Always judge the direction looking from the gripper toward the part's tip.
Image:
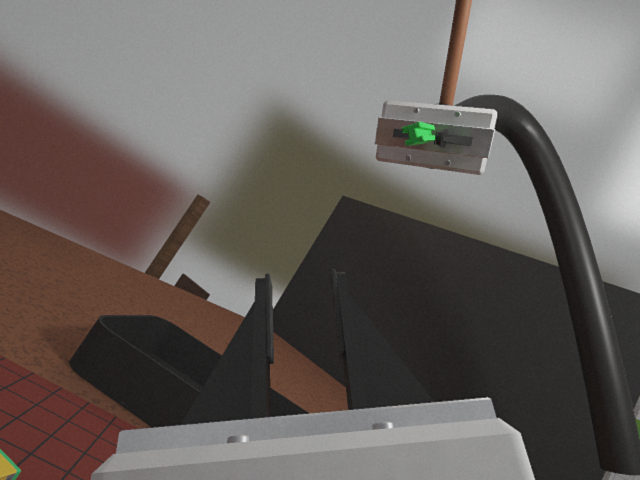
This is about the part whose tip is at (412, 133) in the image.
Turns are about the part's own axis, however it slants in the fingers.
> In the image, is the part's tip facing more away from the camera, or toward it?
toward
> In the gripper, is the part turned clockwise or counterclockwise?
clockwise
